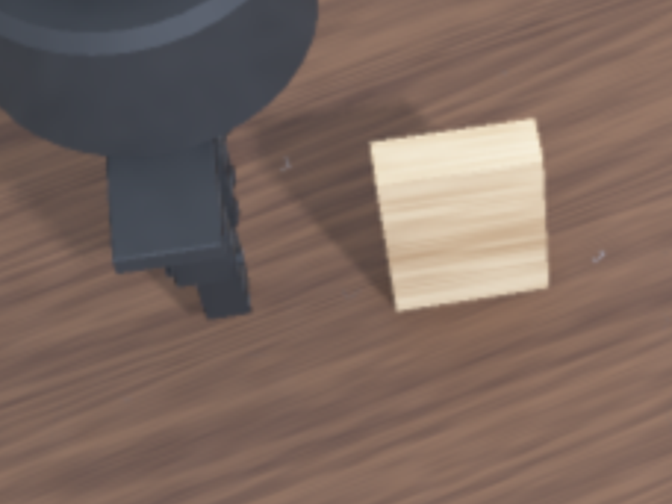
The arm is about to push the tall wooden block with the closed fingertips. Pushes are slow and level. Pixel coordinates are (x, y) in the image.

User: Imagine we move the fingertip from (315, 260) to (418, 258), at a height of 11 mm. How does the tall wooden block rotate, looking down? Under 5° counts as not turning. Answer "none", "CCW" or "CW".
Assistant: none
